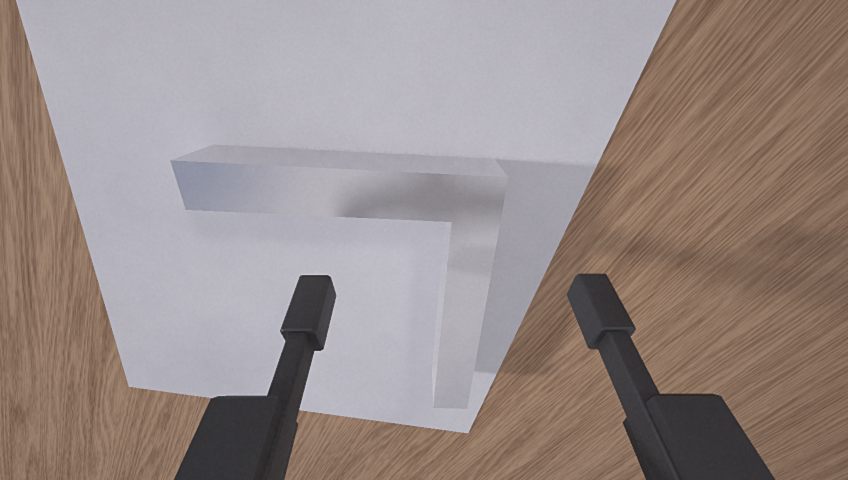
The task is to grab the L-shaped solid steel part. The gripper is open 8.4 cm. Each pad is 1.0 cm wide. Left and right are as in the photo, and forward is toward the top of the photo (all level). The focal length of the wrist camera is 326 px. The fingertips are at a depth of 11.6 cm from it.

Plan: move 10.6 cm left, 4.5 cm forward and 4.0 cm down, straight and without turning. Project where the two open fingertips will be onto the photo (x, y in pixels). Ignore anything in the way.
(77, 134) and (288, 133)

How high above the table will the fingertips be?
1.5 cm

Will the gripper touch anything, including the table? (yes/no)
yes
